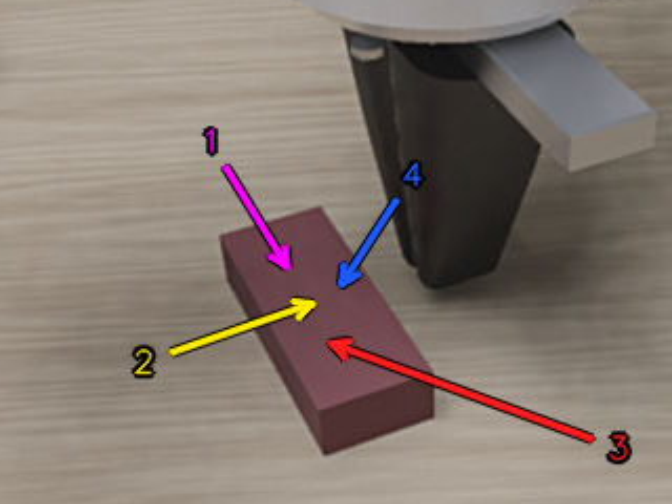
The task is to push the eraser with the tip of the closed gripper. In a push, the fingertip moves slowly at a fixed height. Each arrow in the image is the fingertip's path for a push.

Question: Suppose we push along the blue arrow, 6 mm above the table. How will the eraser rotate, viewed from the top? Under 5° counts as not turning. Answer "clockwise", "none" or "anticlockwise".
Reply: anticlockwise
